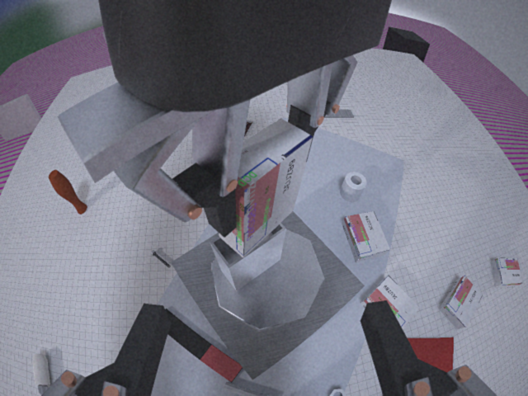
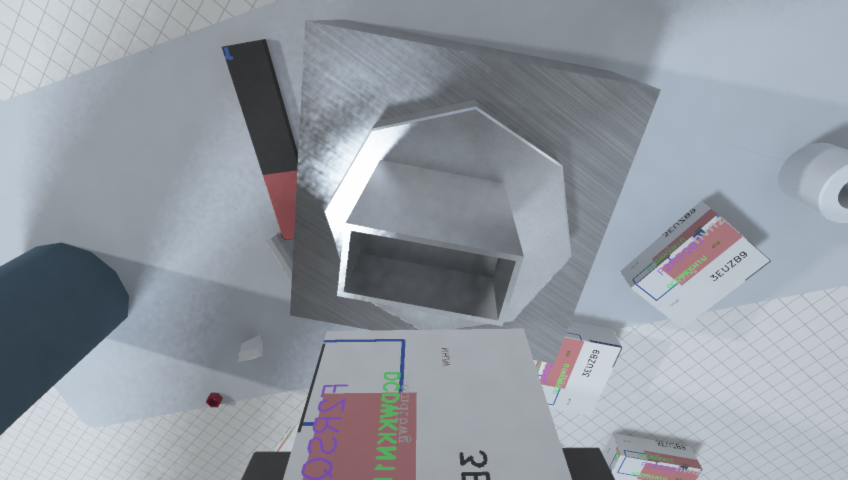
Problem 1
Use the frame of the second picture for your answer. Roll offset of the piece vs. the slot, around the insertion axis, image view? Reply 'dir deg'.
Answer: ccw 11
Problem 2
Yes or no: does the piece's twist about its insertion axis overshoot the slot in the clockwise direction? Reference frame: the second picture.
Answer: No
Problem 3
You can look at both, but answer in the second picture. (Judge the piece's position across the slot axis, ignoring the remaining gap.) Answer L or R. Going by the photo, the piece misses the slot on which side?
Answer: R
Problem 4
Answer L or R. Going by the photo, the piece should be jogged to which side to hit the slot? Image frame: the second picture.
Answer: L
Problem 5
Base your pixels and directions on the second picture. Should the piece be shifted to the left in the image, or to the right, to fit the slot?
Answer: It should be shifted to the left.
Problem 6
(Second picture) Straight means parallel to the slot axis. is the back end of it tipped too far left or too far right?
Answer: right
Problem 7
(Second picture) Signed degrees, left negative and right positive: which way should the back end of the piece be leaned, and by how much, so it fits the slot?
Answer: -4°
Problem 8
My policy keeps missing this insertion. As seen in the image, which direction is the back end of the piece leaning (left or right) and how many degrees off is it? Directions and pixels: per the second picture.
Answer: Right, 4 degrees
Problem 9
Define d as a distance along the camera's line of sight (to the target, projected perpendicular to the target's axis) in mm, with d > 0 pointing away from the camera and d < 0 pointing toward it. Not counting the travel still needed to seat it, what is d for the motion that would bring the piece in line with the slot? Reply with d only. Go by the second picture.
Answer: -7.6
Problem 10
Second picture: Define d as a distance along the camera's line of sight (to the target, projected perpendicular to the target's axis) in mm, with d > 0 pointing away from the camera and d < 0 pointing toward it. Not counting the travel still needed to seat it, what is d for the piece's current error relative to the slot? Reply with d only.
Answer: 7.6
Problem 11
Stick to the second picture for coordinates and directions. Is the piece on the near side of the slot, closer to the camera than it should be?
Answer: No
